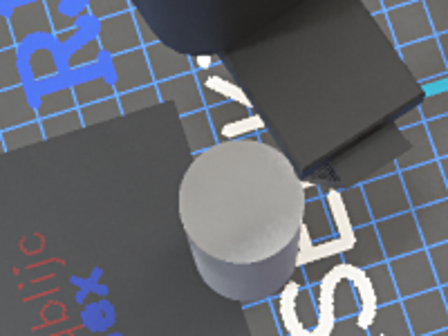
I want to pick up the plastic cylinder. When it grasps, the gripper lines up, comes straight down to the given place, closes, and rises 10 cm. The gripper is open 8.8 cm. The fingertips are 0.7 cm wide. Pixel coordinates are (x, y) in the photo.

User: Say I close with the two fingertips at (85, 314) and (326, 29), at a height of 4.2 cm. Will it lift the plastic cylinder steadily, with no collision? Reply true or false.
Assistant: false
